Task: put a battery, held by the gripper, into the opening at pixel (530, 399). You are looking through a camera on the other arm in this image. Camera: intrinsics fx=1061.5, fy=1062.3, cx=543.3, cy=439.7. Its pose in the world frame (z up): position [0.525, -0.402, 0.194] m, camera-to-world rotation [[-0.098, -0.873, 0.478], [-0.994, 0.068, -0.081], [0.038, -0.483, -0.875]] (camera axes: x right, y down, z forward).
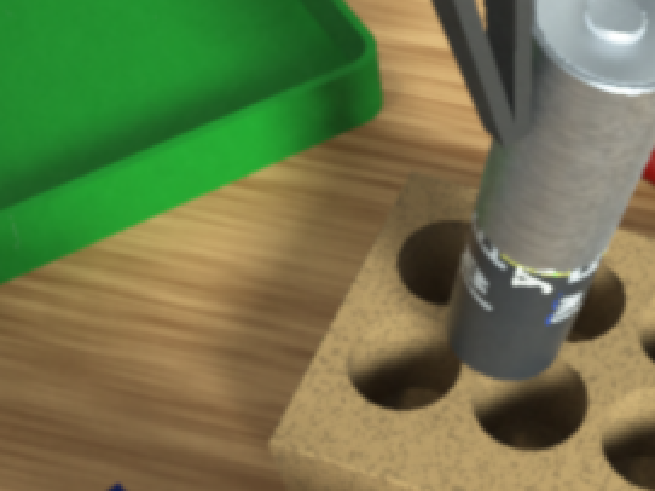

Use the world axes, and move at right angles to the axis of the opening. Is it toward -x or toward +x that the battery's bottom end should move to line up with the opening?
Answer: -x
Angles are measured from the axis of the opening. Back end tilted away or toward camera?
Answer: toward
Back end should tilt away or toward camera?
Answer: away
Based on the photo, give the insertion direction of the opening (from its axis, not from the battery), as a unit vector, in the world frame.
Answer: [0.00, 0.00, -1.00]
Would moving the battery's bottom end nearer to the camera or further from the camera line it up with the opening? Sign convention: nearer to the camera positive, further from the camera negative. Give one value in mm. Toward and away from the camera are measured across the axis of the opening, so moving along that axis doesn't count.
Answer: 7.2
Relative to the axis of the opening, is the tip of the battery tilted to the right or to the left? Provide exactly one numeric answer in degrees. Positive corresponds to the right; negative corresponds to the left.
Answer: -10
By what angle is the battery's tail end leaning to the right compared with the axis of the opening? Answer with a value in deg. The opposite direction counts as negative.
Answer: 10
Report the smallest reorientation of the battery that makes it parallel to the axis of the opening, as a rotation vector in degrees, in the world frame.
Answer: [-10, 4, 0]
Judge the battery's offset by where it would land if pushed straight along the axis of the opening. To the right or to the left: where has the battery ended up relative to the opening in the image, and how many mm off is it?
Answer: To the left, 5.0 mm
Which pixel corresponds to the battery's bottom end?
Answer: [504, 330]
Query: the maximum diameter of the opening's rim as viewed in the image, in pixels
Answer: 117
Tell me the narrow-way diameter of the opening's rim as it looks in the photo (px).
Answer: 100
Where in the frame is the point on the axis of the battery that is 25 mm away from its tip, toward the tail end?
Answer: [534, 246]
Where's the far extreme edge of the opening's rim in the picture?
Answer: [531, 350]
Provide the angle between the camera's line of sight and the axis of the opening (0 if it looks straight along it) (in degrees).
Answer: 31
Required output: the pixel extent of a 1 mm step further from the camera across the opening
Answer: 4.7
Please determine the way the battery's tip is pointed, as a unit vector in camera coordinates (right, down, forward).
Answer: [-0.22, 0.43, 0.88]
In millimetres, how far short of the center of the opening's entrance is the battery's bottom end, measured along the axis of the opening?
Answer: 11.3 mm
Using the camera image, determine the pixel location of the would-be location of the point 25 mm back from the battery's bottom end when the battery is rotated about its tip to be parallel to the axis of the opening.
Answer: [505, 237]
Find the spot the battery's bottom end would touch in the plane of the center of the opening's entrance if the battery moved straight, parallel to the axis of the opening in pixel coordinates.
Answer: [503, 365]
